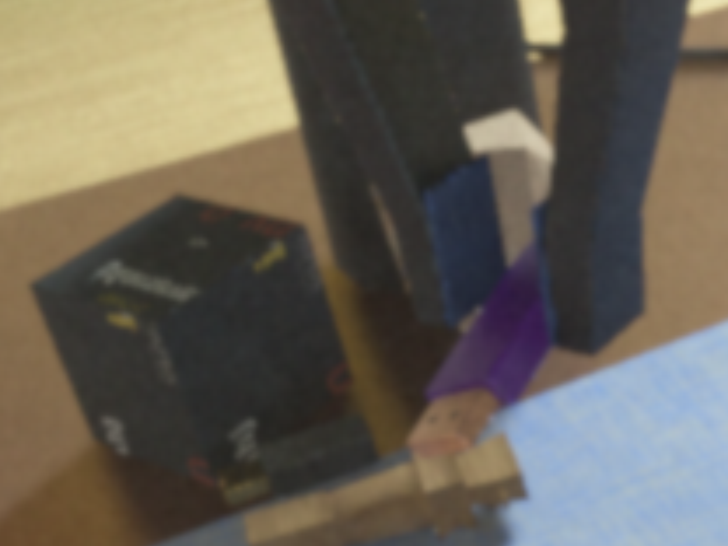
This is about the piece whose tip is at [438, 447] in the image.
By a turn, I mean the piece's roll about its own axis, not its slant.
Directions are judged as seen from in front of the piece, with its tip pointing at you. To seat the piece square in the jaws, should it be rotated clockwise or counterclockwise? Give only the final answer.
clockwise

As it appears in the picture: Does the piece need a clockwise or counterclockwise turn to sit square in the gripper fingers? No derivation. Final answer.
clockwise
